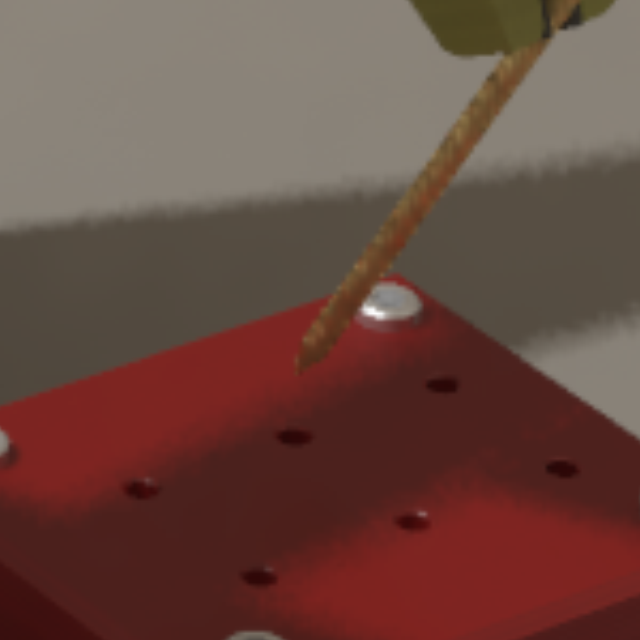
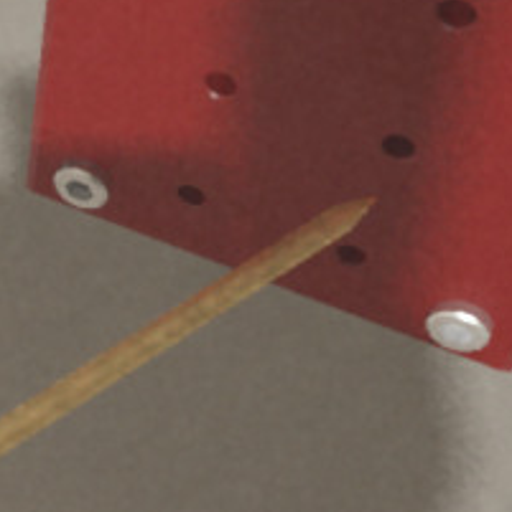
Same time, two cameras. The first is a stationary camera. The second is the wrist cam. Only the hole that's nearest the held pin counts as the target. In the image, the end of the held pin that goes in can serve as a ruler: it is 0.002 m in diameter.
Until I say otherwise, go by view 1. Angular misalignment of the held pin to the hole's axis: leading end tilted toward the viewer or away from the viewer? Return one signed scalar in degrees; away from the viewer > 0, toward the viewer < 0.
+21

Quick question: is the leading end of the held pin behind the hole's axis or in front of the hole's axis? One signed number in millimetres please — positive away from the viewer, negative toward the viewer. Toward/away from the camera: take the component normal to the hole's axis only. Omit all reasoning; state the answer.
-0.4

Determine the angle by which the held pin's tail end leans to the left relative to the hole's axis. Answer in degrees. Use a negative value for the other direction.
-21
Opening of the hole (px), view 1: (293, 435)
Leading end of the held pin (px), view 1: (296, 373)
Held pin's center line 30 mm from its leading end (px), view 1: (474, 122)
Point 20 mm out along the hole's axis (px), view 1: (312, 182)
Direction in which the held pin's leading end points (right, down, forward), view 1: [-0.39, 0.56, 0.73]
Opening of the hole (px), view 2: (398, 148)
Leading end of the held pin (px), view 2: (374, 197)
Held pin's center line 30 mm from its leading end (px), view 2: (22, 422)
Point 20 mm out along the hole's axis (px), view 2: (308, 366)
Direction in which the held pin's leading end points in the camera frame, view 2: [0.83, -0.50, 0.26]
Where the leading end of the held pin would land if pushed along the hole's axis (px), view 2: (396, 144)
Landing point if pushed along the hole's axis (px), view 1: (291, 438)

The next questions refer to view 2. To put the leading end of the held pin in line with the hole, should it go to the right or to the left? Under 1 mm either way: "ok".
ok

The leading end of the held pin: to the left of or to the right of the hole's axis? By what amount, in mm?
Left, 0.2 mm
